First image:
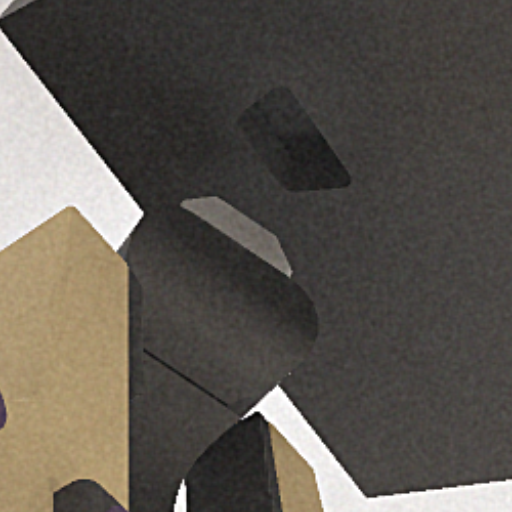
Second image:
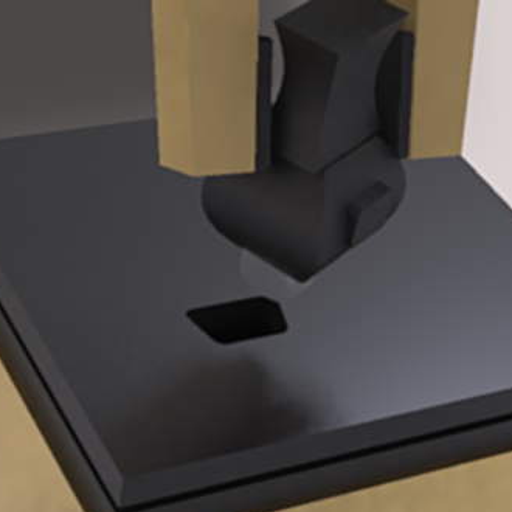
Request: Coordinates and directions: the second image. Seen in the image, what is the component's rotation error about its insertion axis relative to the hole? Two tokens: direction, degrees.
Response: anticlockwise 26
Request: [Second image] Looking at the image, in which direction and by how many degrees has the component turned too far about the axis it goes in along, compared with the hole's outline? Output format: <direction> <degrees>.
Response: counterclockwise 26
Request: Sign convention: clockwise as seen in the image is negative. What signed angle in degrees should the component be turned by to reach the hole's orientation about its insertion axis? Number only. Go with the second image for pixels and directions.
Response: -26
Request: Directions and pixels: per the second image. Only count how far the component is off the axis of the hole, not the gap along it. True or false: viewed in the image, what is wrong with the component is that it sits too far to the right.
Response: True
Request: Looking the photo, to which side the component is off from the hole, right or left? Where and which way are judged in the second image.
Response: Right
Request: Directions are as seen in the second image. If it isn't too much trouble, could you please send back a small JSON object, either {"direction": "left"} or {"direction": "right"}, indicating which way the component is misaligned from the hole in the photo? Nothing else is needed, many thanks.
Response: {"direction": "right"}
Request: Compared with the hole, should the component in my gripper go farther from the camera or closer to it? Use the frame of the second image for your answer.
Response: It should go farther from the camera.
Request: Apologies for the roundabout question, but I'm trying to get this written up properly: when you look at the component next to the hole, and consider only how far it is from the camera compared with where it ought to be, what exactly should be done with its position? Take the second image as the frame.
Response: Move it farther from the camera
